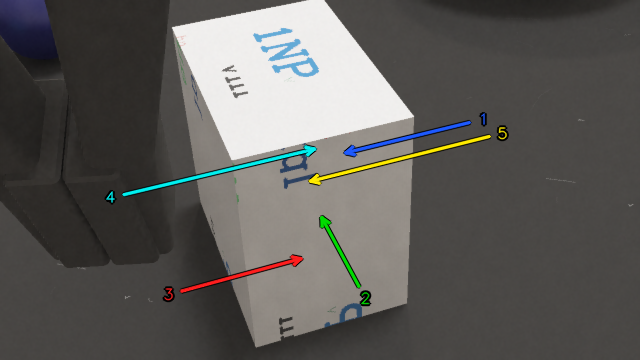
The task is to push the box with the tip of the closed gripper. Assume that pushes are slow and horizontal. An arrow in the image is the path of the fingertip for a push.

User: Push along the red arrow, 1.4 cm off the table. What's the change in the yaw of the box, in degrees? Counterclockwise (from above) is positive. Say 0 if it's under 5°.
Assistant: 33
